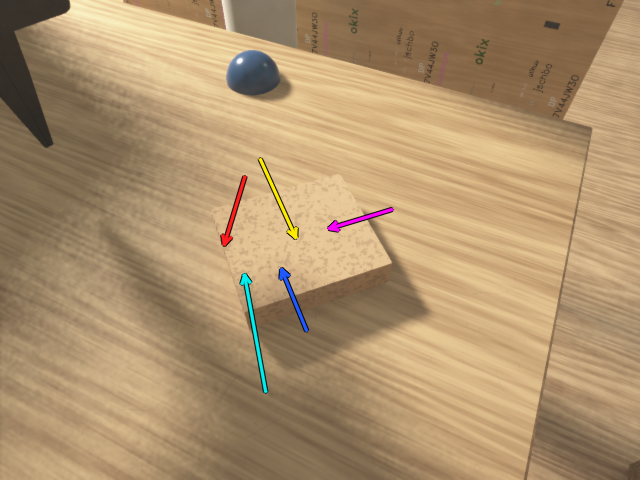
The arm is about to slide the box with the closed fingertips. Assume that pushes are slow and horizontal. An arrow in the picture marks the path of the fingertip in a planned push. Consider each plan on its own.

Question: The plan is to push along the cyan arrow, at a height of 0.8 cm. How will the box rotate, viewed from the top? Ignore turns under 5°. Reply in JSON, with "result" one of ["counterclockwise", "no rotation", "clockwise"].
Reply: {"result": "clockwise"}

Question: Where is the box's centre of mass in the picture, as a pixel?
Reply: (298, 245)

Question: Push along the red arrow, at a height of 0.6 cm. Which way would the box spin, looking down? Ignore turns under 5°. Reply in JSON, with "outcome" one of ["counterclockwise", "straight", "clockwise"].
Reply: {"outcome": "counterclockwise"}
